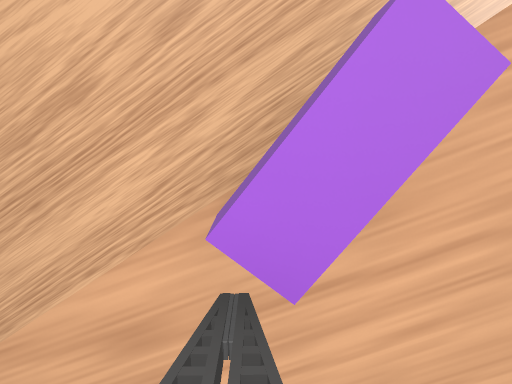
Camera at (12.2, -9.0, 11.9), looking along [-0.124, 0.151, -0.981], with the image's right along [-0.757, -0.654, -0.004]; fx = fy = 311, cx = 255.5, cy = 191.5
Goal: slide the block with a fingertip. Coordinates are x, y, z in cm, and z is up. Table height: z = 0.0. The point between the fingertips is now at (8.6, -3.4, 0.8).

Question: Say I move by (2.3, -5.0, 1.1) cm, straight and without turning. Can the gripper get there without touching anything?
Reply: No
